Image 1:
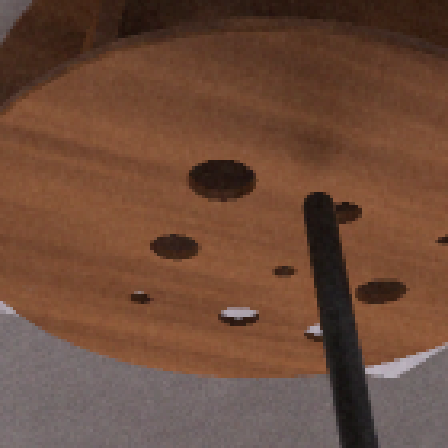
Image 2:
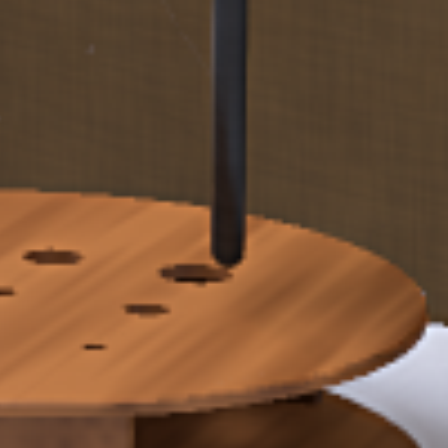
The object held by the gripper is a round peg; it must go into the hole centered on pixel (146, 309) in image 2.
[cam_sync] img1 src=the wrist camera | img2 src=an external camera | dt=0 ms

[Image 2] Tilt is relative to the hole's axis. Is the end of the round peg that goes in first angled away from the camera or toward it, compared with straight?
away
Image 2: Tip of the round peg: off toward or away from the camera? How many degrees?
Away, 4°
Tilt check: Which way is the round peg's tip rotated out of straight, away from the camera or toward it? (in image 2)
The tip is rotated 4° away from the camera.
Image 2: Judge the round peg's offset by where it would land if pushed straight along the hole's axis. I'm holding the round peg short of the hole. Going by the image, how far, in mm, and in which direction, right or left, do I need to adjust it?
10.5 mm, left
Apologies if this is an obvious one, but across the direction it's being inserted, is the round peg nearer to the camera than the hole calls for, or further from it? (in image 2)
further
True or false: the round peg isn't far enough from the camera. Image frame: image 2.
False
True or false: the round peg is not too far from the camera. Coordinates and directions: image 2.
False
